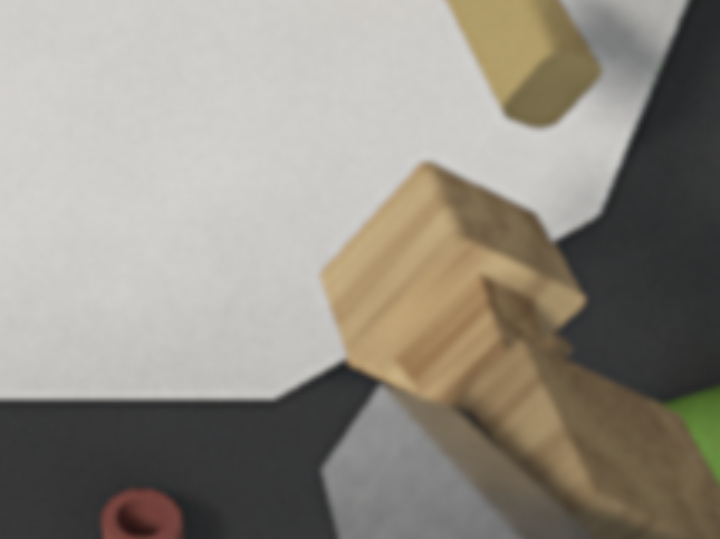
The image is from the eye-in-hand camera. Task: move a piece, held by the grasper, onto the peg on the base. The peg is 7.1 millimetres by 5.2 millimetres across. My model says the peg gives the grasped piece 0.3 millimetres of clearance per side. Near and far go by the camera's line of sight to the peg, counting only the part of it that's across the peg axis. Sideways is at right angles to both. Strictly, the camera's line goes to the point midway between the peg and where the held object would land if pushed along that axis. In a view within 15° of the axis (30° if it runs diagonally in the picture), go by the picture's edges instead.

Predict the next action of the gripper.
Swing the piece's rear end 7° to the far side, pivoting on its leading end. Roll it 5° counterclockwise, as seen from its rear end. Move the piece 12.6 mm right and 2.1 mm to the near side. Then slide it straight on.
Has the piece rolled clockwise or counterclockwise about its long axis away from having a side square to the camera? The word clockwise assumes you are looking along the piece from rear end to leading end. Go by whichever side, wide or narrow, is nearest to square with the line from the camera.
counterclockwise
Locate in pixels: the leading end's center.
(425, 244)
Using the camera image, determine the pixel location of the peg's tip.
(551, 91)
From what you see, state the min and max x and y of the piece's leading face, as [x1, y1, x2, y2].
[313, 154, 542, 328]
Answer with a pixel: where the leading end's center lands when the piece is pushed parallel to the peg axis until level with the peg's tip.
(397, 176)
